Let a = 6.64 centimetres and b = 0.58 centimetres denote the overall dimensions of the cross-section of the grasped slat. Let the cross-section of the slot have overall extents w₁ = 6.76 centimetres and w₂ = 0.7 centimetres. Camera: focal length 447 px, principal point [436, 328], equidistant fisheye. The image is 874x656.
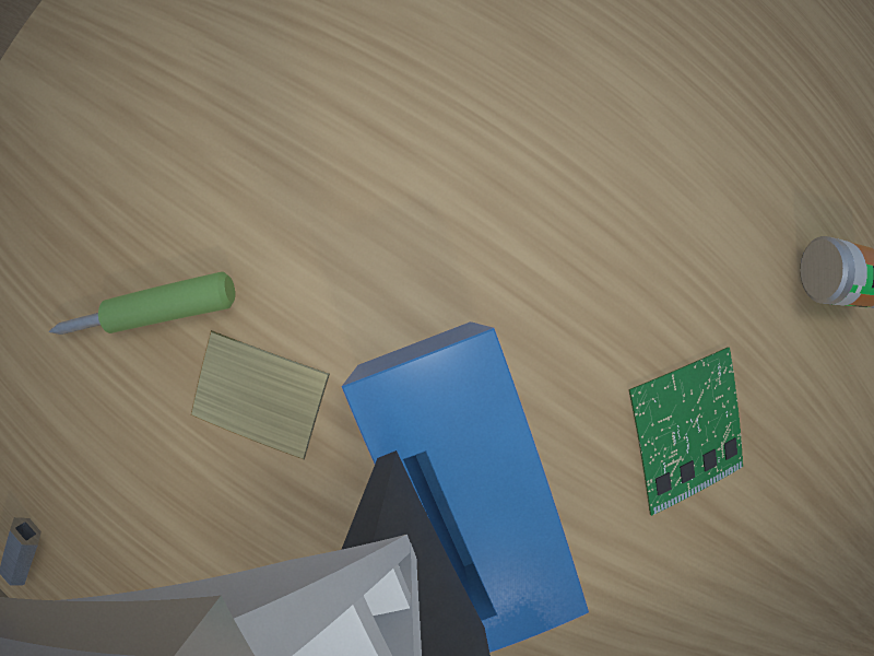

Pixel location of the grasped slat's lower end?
[434, 551]

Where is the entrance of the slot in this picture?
[454, 547]

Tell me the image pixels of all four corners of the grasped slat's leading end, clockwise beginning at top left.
[377, 457], [396, 450], [484, 626], [467, 632]

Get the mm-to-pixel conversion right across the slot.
3.2

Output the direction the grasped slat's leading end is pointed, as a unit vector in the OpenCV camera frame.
[-0.02, 0.01, 1.00]

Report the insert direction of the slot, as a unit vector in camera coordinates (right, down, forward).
[-0.07, -0.05, 1.00]

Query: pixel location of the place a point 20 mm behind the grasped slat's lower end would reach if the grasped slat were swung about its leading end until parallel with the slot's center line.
[439, 590]

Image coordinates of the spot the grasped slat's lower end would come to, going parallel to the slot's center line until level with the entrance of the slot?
[432, 538]

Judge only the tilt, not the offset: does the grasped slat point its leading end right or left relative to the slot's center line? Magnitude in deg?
2° right

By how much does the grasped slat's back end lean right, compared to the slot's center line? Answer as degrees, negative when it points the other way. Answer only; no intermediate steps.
-2

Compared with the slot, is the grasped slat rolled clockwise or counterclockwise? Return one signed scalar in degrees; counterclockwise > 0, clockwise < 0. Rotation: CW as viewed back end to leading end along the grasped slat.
2

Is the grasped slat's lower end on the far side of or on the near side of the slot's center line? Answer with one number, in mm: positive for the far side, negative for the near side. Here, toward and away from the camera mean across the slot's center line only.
-4.6

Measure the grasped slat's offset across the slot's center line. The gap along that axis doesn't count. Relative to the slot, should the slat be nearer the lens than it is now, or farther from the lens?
Farther

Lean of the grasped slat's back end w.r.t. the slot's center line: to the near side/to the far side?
Near side

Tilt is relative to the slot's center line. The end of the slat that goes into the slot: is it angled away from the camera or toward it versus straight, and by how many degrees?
Away from the camera, 4°

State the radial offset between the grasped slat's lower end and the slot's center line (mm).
7.6
